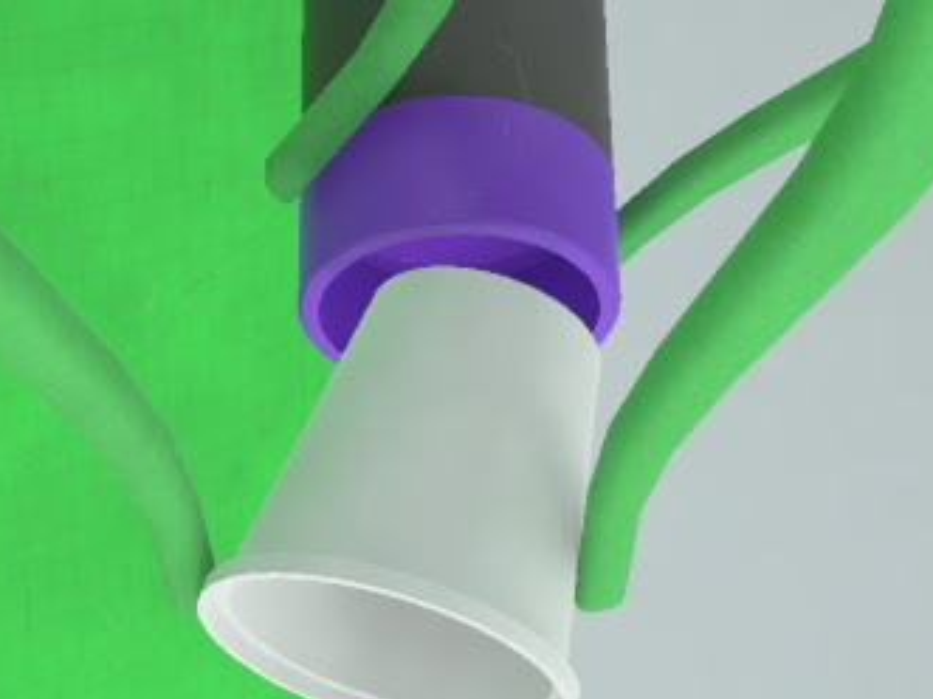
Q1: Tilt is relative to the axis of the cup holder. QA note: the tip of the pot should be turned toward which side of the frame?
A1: Left
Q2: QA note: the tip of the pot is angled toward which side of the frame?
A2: Right
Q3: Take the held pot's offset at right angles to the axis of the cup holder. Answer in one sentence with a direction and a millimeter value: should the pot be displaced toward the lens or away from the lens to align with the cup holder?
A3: It should be displaced 16.4 mm away from the lens.
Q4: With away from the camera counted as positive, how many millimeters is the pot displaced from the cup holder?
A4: -16.4 mm
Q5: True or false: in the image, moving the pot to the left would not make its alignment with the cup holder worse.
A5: True
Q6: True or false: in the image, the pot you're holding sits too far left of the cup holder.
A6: False
